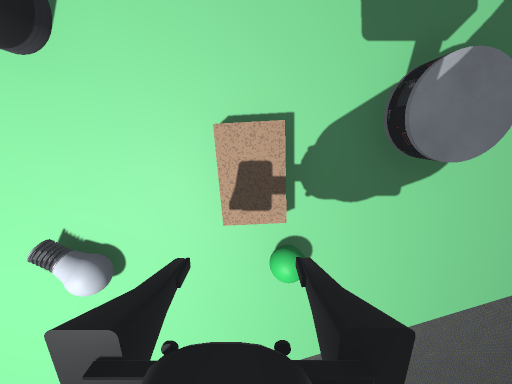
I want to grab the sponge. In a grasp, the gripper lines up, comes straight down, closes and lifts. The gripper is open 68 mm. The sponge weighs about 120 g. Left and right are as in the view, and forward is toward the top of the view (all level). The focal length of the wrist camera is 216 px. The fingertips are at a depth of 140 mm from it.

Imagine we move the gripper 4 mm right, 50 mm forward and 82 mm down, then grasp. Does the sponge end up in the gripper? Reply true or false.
true
